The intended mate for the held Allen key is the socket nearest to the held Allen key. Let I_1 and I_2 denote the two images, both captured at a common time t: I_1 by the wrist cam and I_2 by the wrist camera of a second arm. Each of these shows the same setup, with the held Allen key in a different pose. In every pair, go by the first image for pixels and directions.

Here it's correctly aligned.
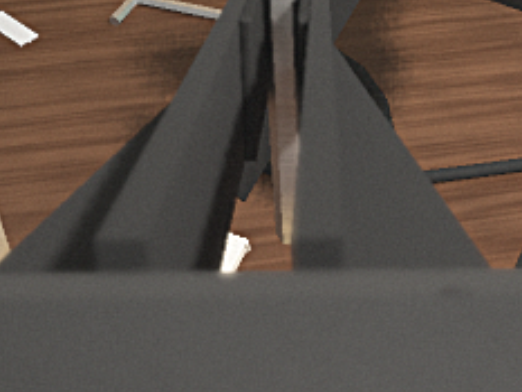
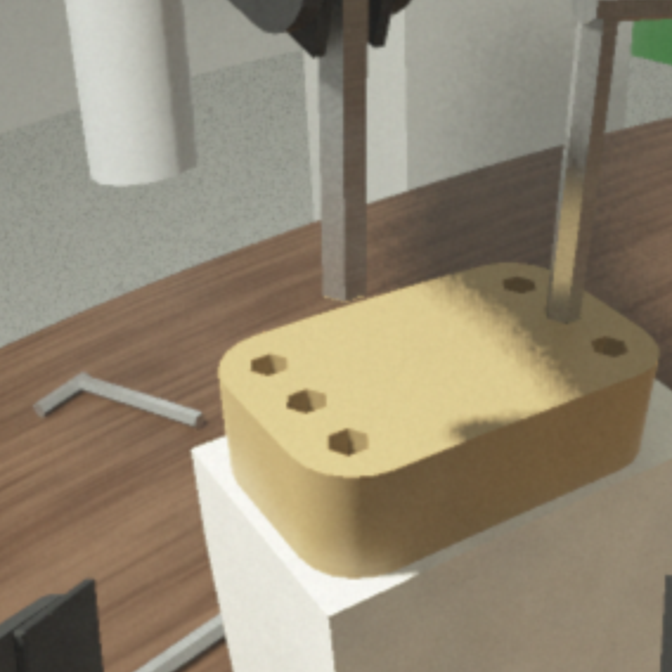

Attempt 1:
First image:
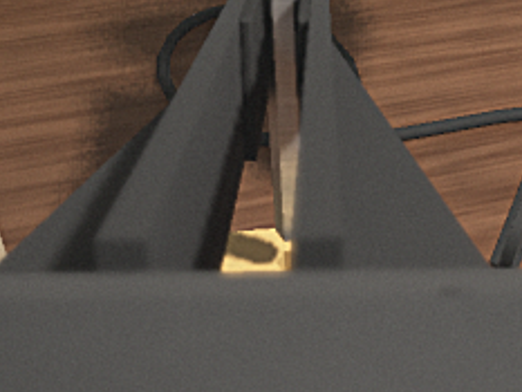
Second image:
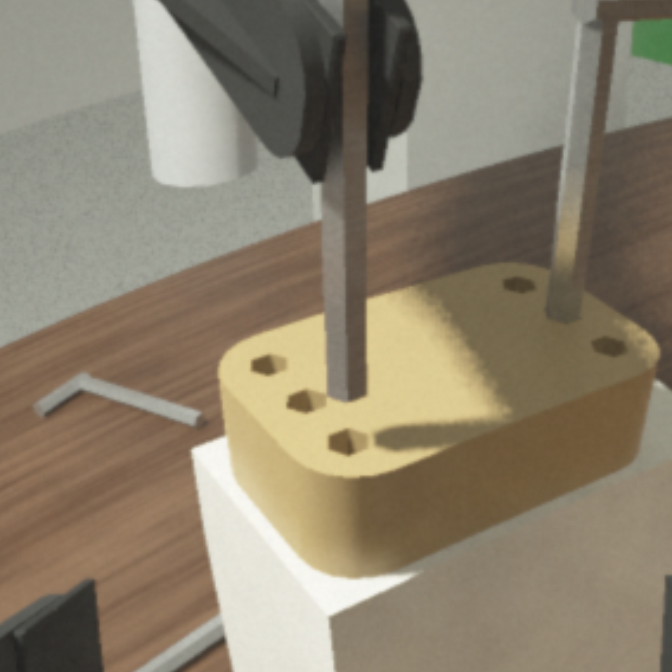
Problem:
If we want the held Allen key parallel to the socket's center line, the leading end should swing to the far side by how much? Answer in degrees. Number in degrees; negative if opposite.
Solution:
0

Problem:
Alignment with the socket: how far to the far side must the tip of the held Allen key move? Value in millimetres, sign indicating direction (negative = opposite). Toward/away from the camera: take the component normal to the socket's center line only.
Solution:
-0.1

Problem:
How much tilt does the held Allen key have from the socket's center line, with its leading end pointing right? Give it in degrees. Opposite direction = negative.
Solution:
0
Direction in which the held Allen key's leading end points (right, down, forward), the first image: [0.00, 0.83, 0.56]
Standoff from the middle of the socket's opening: 9.9 mm

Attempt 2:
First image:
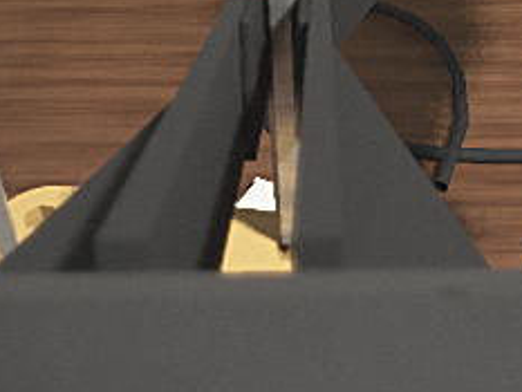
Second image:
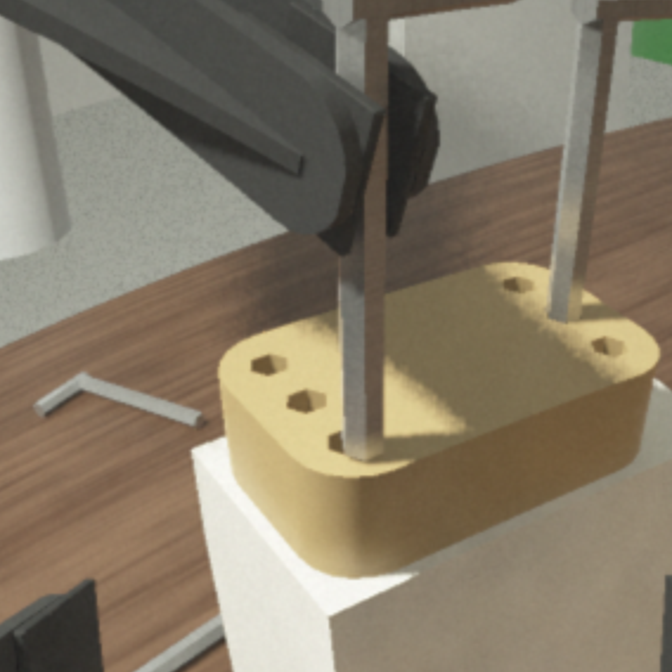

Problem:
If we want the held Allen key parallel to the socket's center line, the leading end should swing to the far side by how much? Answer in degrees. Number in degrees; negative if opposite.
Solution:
0

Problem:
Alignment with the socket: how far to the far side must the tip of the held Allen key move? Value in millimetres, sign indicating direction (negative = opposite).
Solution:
-3.6

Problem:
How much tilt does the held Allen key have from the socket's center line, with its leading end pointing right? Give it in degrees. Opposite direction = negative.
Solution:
0
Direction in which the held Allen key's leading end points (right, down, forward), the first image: [0.00, 0.84, 0.54]
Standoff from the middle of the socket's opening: 0.5 mm
